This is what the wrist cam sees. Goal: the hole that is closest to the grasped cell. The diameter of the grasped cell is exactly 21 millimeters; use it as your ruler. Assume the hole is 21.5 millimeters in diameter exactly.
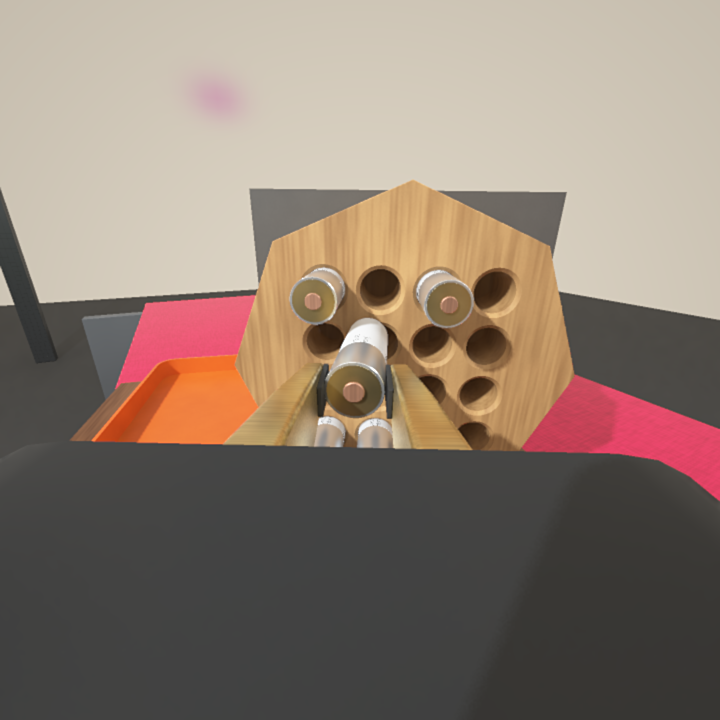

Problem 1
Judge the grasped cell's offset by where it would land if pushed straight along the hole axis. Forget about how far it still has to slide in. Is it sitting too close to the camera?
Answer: Yes
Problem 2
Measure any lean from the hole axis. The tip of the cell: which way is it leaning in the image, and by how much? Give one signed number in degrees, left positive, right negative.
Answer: -2.1°
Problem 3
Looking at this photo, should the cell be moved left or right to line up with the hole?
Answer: It should be moved right.
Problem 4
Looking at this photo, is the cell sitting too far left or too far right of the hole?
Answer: It's sitting too far left.
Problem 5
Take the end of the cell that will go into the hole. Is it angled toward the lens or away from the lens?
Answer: Away from the lens
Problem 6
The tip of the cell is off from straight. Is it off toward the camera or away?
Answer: away
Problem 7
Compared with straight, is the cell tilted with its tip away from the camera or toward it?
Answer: It's tilted with its tip away from the camera.
